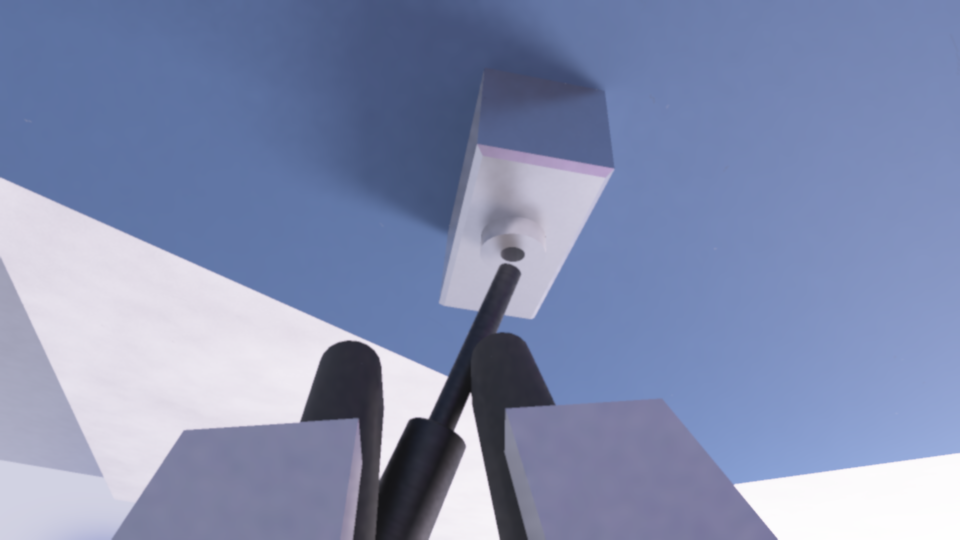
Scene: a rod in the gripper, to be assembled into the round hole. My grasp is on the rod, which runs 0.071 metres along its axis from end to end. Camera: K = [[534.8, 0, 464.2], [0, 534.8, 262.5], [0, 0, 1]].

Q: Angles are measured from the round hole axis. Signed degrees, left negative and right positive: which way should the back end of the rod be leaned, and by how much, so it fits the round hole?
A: +17.8°

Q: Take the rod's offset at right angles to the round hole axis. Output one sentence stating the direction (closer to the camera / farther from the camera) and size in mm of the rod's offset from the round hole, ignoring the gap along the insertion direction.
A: The rod is 2.0 mm farther from the camera.

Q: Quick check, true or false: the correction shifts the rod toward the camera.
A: True

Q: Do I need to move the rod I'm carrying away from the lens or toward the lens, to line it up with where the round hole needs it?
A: I need to move it toward the lens.
